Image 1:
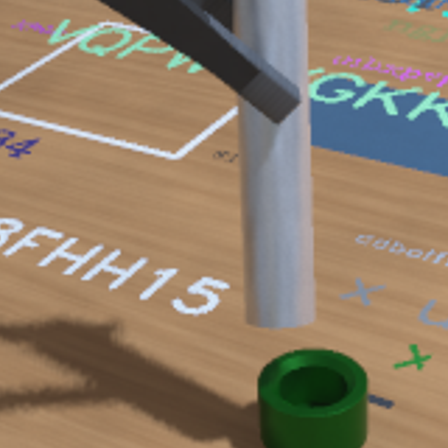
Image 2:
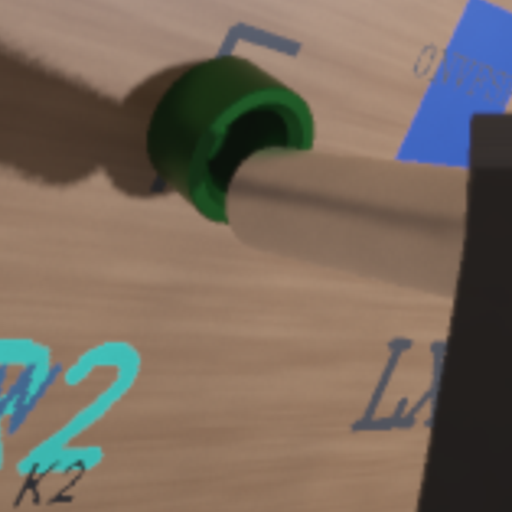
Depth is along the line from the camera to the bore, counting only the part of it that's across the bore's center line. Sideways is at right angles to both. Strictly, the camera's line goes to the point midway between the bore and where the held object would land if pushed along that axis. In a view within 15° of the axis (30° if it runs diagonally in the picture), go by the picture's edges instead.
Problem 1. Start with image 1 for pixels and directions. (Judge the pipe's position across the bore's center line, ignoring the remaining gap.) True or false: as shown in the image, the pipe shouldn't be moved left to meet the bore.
True
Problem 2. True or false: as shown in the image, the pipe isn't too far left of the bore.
False
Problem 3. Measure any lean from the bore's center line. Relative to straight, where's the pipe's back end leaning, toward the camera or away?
It's leaning away from the camera.
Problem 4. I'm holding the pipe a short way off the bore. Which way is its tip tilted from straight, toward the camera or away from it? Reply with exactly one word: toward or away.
toward
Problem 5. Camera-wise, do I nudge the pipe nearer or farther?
nearer
